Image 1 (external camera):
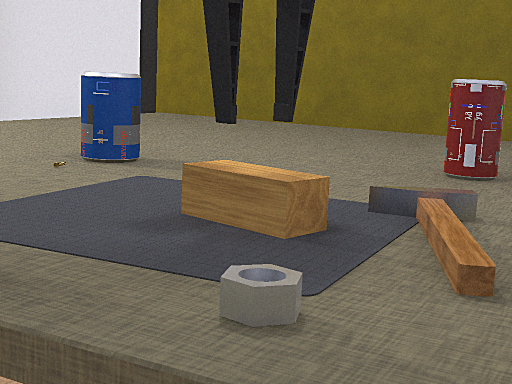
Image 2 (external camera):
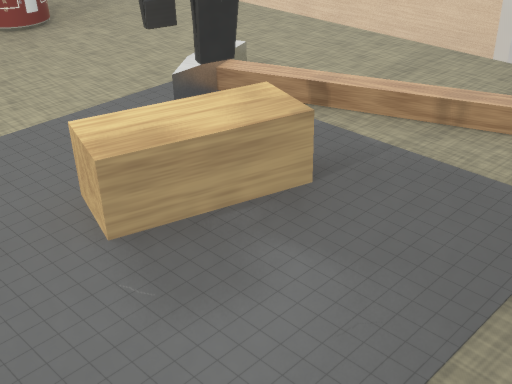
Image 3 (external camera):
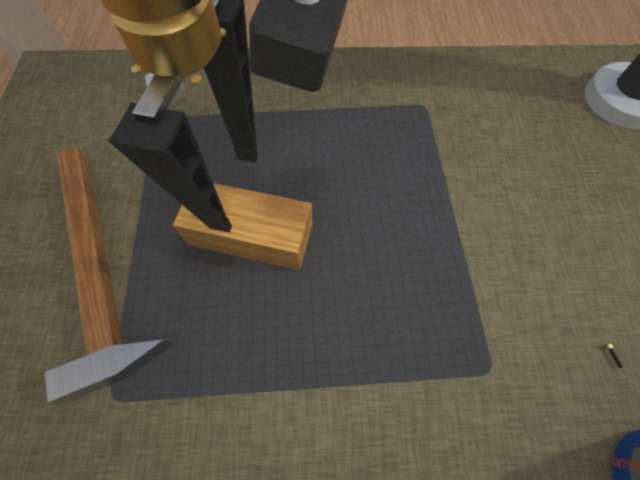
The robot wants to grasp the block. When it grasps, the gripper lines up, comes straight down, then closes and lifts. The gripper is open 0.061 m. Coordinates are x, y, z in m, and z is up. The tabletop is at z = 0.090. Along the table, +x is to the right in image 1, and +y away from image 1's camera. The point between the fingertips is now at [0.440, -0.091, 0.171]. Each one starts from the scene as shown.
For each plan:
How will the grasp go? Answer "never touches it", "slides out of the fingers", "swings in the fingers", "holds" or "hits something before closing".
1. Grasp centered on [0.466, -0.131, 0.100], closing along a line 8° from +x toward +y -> slides out of the fingers
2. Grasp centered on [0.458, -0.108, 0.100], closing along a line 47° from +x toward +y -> holds
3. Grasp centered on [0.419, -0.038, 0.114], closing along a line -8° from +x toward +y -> slides out of the fingers
